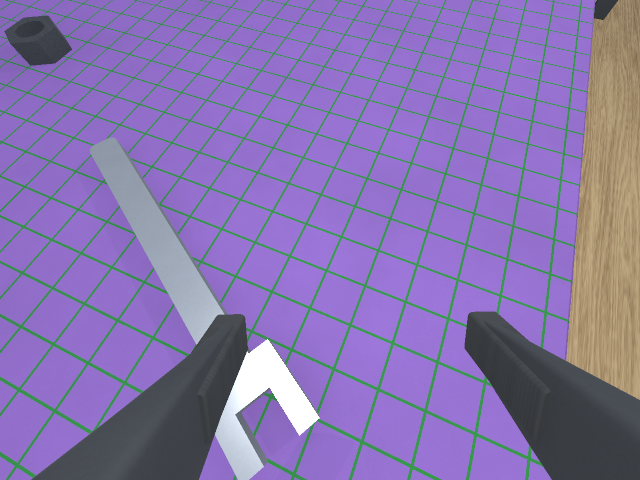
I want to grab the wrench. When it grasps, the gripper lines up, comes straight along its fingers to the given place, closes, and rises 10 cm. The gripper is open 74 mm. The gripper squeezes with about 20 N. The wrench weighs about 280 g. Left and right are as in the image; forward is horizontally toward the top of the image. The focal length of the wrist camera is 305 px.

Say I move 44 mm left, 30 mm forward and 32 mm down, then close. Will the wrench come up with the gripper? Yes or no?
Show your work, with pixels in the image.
Open fingertips: (178, 278) and (331, 276)
Their height above the table: 10 mm
Way in: a finger hits the wrench at (169, 295).
Answer: No
